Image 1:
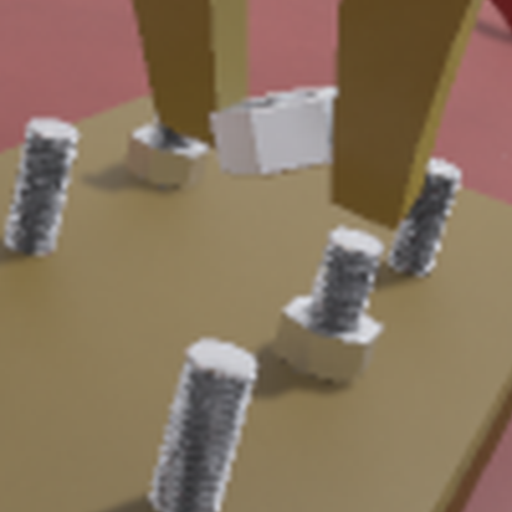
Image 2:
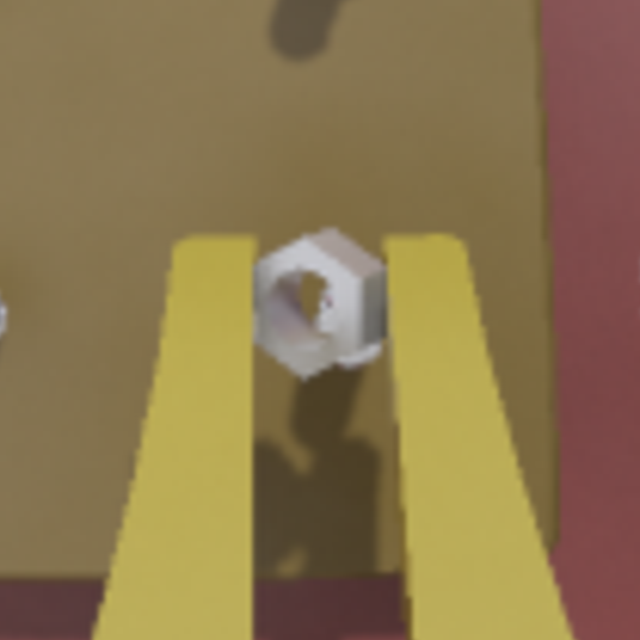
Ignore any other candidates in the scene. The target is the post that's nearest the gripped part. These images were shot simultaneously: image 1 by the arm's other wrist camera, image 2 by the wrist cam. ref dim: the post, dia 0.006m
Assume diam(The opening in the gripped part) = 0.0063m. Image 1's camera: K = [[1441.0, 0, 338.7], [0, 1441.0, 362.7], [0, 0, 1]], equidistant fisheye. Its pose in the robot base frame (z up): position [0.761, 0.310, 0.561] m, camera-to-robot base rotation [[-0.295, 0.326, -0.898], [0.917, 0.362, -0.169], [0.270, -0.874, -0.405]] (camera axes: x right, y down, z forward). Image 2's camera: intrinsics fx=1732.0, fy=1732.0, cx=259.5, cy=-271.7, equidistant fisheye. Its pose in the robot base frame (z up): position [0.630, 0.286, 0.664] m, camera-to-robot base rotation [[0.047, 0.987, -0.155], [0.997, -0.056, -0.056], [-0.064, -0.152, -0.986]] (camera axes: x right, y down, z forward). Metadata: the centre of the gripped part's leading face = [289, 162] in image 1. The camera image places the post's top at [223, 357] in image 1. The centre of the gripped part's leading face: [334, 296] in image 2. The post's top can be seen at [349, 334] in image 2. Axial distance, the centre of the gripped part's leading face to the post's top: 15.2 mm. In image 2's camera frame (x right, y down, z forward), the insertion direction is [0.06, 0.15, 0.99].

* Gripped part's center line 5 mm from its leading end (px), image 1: [278, 101]
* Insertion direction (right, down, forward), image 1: [-0.27, 0.87, 0.41]
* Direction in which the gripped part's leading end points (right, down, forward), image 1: [0.16, 0.94, 0.30]
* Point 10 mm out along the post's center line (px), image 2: [347, 358]
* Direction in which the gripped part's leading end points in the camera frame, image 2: [0.50, 0.10, 0.86]
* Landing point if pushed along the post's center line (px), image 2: [338, 266]
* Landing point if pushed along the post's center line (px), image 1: [243, 330]
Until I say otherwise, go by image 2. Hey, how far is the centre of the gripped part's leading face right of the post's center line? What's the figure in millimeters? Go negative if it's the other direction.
-1
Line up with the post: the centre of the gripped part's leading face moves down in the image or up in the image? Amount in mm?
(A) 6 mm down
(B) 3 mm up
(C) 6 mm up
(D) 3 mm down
A
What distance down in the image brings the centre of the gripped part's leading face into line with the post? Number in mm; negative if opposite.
6
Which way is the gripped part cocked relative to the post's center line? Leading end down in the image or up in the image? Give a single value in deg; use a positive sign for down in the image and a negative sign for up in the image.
-2
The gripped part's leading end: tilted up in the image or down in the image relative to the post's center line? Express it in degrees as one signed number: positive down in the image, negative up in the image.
-2
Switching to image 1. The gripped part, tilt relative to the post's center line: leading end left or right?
Right
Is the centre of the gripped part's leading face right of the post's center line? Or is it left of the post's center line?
Right
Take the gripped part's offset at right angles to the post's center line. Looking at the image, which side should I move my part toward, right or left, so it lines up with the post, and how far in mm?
Left, 1 mm
